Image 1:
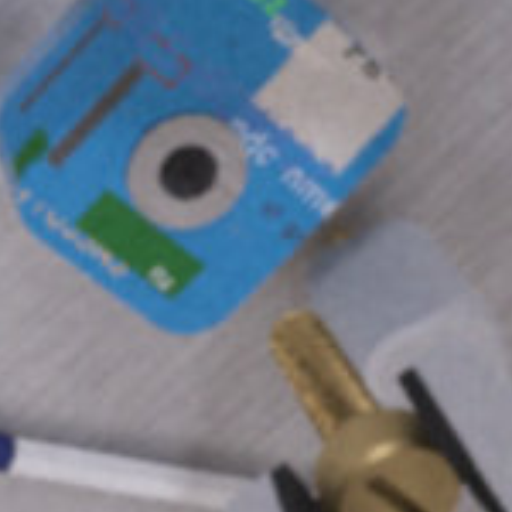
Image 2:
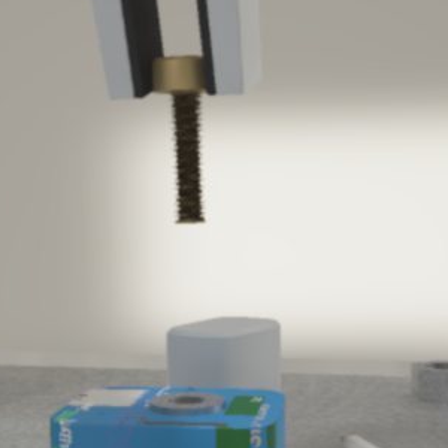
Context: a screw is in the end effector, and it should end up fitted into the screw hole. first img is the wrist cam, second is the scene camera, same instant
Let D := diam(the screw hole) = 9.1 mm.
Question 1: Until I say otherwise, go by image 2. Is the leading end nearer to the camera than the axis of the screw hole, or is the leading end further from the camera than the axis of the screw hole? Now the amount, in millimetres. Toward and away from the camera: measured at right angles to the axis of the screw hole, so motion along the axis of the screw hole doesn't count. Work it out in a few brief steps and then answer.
Image 2: leading end at [190, 223], screw hole at [187, 400]
Image 1: leading end at [297, 336], screw hole at [188, 172]
Let g be the gap along the axis, d the offset away from image 2's camera, and s the offset to the right in image 2
s ≈ 1.5 mm
In image 2 it looks 42.0 mm out along the axis: 0.98 g + 0.21 d = 42.0
In image 1 it looks 24.9 mm out along the axis: 0.49 g + 0.77 d + 0.4 s = 24.9
Solving: g = 41.8 mm, d = 5.0 mm
Final answer: further, 5.0 mm
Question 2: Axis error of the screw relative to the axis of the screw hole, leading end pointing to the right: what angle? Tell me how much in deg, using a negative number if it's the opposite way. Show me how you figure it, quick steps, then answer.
Leading end at [190, 223]
30 mm back along its center line: [185, 93]
If it were straight, that would be at [188, 93]
The difference has a component of 2.3 px to the left
At about 4.29 px/mm, that's 2.3 / 4.29 = 0.5 mm
Its back end leans asin(0.5 / 30) = 1° that way, so its leading end points to the right
Final answer: 1
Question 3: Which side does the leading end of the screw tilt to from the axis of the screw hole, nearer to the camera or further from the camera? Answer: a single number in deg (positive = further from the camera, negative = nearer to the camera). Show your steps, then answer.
If it were straight, the screw would be seen about 88° from end-on
It's seen about 87° from end-on
Its back end leans 88 - 87 = 1° nearer to the camera, so its leading end points further from the camera
Final answer: 1
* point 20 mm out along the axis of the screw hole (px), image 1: [226, 233]
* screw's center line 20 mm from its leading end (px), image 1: [347, 417]
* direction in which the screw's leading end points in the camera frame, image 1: [-0.18, -0.38, 0.91]
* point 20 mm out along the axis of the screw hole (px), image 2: [185, 317]
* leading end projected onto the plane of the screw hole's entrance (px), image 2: [193, 395]
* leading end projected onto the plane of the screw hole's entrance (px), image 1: [209, 194]
